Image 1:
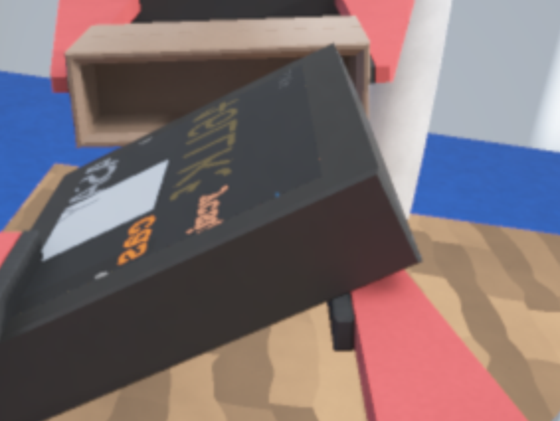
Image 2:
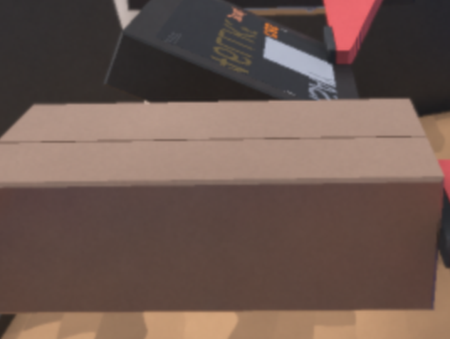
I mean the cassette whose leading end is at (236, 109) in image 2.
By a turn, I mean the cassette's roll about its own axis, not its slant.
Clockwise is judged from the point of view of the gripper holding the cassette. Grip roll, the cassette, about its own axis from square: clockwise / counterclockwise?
Counterclockwise
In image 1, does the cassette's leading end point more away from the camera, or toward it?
Away
